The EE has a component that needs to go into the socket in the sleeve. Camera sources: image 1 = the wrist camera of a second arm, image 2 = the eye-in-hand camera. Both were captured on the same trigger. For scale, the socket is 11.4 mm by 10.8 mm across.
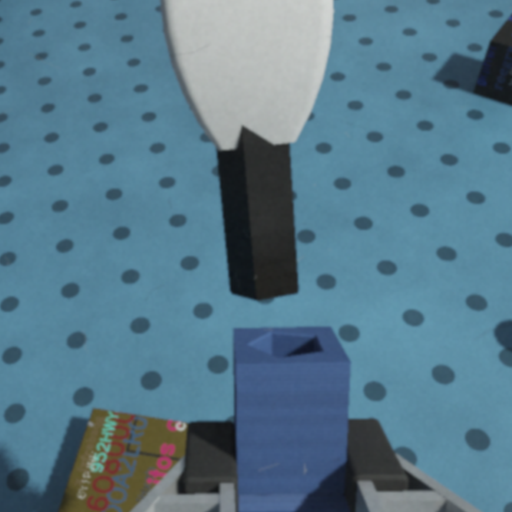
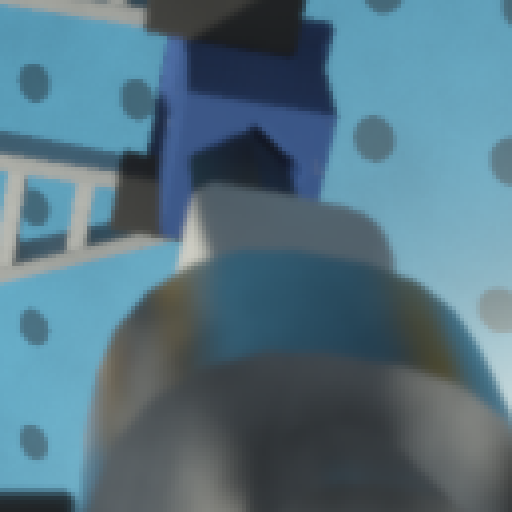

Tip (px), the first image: (266, 291)
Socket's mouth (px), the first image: (287, 343)
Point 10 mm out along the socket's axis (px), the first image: (288, 282)
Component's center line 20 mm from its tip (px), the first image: (256, 153)
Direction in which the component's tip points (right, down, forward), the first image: [0.11, 0.95, 0.29]
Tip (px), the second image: (235, 180)
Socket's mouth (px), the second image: (247, 177)
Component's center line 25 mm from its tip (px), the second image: (254, 276)
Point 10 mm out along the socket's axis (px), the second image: (251, 217)
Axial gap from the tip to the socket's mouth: 0.93 cm
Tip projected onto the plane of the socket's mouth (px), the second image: (232, 144)
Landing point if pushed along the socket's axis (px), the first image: (266, 349)
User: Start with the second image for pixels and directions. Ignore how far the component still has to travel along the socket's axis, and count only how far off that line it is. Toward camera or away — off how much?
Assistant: 3.9 mm toward the camera.
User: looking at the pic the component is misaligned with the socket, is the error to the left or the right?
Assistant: to the left
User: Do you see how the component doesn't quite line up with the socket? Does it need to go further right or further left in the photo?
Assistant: It needs to go further right.
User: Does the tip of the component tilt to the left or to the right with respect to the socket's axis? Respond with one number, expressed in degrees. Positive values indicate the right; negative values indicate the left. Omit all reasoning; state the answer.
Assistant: -2
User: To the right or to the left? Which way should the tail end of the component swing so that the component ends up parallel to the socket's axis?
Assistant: Left
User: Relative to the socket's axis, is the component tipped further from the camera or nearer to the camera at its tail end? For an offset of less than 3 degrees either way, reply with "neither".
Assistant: Nearer
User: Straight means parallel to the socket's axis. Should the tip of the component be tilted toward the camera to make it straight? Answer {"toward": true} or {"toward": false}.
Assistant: {"toward": true}
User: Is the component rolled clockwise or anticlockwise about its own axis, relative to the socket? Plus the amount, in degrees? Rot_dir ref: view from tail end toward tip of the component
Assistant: 2 degrees clockwise
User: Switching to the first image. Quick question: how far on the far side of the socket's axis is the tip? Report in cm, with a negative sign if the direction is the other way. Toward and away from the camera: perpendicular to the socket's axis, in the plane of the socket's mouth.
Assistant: -0.26
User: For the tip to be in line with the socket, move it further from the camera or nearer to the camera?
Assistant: Further
